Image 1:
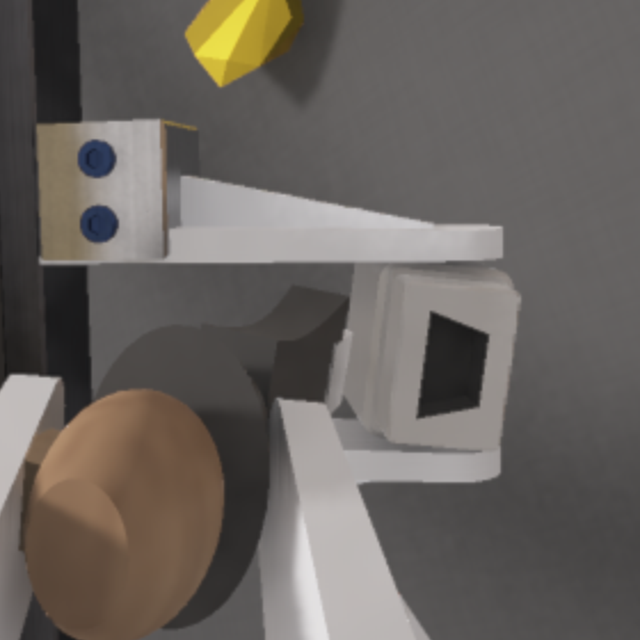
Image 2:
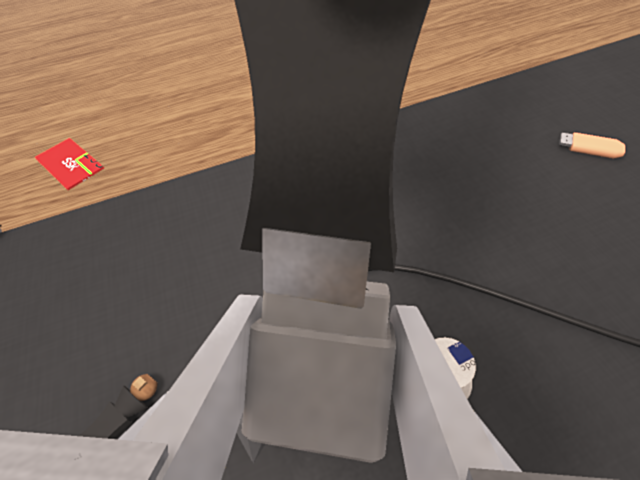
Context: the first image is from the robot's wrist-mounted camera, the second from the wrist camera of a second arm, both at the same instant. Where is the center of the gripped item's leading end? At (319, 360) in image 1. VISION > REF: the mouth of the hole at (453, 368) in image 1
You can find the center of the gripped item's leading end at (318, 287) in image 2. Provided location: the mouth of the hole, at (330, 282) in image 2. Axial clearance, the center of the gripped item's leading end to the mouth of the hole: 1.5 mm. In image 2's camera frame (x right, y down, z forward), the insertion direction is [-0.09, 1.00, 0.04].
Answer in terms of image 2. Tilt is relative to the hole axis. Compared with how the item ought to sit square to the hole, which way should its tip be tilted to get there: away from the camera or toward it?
Toward it
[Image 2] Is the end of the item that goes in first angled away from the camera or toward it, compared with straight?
away
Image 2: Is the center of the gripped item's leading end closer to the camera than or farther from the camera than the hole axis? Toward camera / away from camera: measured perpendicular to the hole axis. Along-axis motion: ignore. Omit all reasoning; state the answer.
Closer
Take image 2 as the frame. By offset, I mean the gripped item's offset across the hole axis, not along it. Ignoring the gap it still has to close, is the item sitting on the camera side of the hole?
Yes
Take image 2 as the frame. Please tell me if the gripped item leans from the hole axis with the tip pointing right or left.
Right
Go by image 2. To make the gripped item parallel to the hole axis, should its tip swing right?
No
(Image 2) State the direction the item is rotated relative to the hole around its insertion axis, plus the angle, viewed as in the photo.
clockwise, 3.0°
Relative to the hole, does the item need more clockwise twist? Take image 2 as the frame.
No.
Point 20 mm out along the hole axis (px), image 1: (517, 419)
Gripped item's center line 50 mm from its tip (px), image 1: (117, 522)
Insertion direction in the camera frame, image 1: [0.01, -0.13, 0.99]
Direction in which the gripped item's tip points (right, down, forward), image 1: [0.38, -0.11, 0.92]
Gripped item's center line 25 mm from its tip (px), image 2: (330, 65)
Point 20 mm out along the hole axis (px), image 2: (342, 159)
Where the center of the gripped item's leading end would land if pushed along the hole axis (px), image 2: (317, 299)
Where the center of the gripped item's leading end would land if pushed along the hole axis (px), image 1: (317, 357)
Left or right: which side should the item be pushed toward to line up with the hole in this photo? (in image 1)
right
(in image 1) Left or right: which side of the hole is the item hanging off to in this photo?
left
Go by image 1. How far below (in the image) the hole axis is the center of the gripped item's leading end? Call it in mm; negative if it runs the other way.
-1.2
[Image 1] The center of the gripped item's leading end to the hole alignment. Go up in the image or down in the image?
Down
